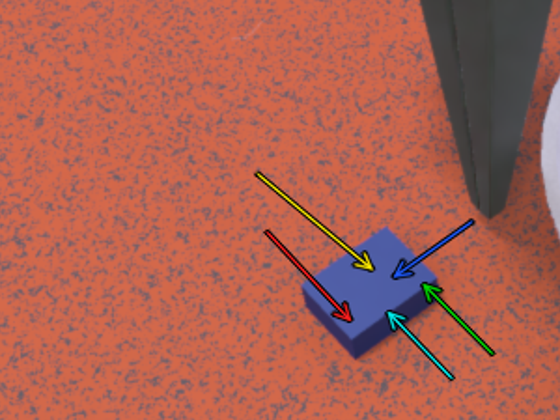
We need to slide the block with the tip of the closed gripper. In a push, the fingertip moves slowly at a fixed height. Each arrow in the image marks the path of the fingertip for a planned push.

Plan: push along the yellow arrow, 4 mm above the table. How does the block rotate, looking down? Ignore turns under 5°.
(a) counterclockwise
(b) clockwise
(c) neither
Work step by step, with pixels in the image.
The push goes from (257, 174) to (371, 268).
In the image, it goes mostly right.
The center of mass is at (371, 292).
The push's line passes above the center of mass.
Pushing right, above the center of mass, turns it clockwise.
Answer: b
